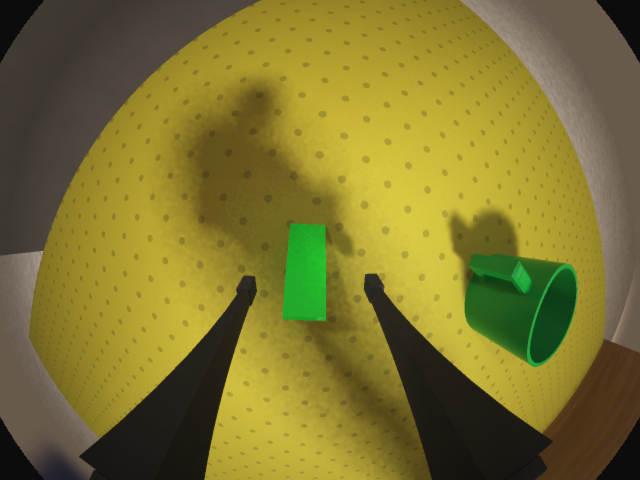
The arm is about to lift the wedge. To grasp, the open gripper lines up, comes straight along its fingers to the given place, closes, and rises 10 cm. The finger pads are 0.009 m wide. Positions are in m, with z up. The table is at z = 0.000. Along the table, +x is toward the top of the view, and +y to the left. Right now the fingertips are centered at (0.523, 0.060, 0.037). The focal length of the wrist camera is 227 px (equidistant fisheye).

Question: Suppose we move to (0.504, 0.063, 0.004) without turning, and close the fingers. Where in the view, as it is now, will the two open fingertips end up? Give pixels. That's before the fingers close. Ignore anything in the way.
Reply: (263, 297) and (349, 295)

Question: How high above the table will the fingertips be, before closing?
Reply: 0.004 m

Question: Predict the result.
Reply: It's held firmly, and lifts cleanly.

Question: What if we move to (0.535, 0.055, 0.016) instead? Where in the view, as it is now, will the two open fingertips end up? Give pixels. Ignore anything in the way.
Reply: (269, 259) and (364, 258)

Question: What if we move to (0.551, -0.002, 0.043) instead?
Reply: (361, 237) and (455, 235)
